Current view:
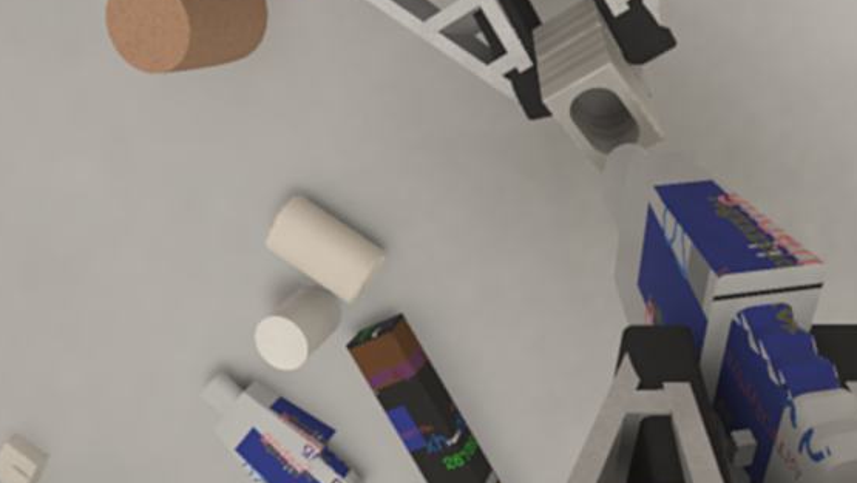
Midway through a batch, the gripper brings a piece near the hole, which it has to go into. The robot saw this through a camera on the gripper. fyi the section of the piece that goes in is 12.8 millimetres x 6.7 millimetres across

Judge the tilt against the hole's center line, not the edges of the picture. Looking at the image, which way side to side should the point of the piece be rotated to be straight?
Right

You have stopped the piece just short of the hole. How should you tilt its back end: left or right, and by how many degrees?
Left, 10.6°

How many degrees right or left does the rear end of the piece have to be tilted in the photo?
10.6° left.

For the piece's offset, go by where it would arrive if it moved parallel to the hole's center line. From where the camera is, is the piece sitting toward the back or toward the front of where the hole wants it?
back

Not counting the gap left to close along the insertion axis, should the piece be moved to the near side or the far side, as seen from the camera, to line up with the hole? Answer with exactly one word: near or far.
near

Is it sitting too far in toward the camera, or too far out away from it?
Too far out away from it

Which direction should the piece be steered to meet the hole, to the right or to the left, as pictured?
It should be steered to the left.

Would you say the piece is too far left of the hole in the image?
No

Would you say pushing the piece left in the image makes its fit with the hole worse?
No

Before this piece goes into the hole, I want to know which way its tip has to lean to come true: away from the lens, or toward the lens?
Toward the lens

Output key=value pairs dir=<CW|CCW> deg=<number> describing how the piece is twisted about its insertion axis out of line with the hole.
dir=CW deg=35.8

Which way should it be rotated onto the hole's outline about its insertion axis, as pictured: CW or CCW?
CCW

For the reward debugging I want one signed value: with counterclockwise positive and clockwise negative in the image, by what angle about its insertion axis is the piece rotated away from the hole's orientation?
-35.8°
